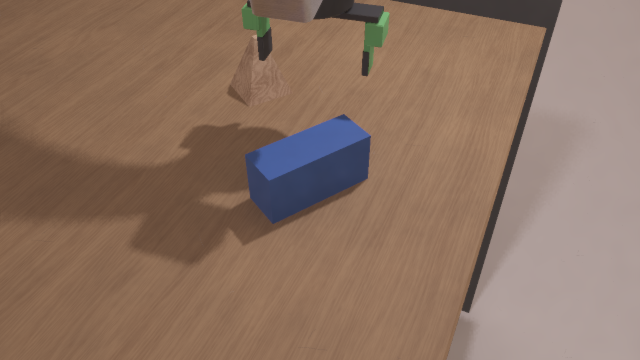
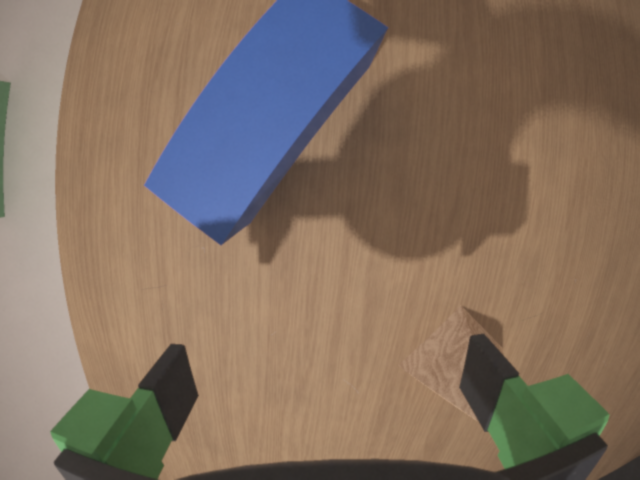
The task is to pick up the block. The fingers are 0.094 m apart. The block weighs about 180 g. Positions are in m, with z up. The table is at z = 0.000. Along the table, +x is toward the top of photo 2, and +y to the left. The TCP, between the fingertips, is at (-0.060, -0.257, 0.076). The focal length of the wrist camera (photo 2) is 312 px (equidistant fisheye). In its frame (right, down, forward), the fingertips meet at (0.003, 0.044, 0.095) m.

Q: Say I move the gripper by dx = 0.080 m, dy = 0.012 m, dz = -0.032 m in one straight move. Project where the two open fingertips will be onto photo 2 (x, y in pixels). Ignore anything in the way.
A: (177, 140) and (420, 127)

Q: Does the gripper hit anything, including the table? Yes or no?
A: Yes

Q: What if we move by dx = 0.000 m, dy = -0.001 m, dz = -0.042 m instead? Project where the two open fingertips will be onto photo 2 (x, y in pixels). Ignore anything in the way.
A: (227, 318) and (430, 311)

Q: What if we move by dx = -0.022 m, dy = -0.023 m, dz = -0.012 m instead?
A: (266, 401) and (488, 383)

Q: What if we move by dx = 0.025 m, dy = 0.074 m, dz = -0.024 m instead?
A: (70, 273) and (255, 274)
